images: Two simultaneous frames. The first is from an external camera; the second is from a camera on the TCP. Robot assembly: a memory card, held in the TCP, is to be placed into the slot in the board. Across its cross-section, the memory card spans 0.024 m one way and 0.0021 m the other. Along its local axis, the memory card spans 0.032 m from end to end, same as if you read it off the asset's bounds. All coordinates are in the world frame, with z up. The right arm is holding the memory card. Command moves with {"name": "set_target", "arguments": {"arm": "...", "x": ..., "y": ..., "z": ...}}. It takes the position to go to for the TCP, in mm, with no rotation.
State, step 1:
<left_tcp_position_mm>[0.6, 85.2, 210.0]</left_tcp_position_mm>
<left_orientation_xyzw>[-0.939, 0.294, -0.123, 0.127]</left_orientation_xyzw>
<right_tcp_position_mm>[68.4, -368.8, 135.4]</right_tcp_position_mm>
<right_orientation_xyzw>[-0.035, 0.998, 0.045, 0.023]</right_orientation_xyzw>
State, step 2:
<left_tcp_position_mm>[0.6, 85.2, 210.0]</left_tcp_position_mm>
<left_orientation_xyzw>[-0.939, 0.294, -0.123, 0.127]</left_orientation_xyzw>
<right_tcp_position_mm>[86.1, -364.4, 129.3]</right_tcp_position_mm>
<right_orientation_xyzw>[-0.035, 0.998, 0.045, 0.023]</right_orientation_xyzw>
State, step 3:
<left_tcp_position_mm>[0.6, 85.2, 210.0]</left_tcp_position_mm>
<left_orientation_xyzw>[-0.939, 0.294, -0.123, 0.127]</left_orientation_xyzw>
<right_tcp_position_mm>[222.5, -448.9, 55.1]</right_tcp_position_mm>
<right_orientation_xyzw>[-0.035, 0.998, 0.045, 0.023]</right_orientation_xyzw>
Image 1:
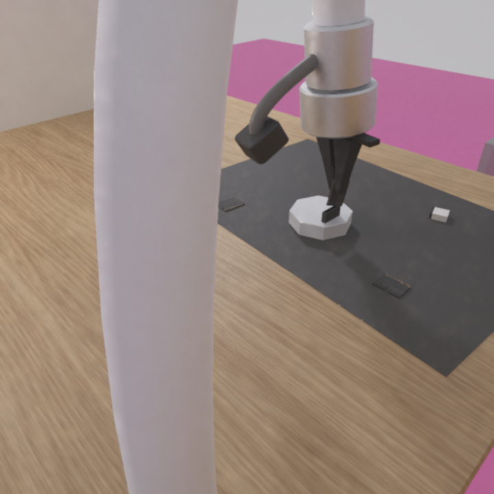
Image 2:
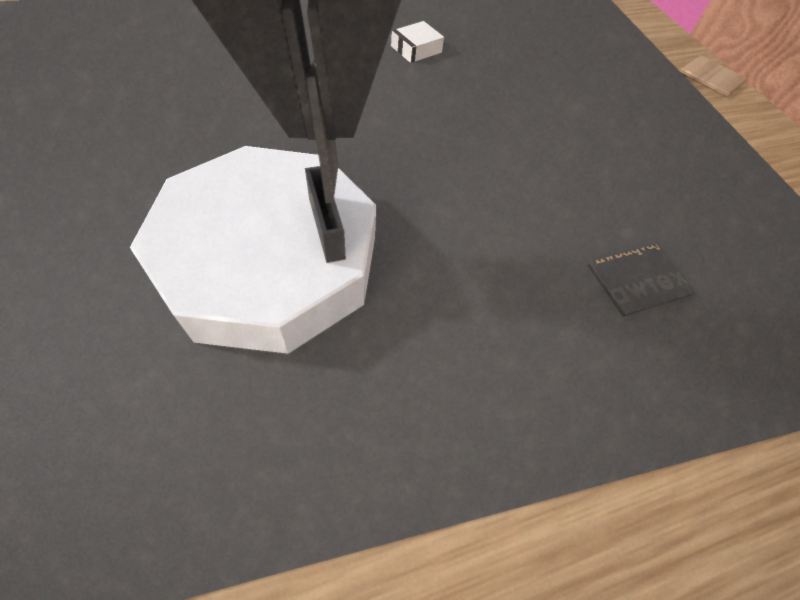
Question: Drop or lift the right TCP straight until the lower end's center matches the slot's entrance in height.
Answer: {"name": "set_target", "arguments": {"arm": "right", "x": 222.5, "y": -448.9, "z": 49.8}}
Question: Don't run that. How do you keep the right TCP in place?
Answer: {"name": "set_target", "arguments": {"arm": "right", "x": 222.5, "y": -448.9, "z": 55.1}}
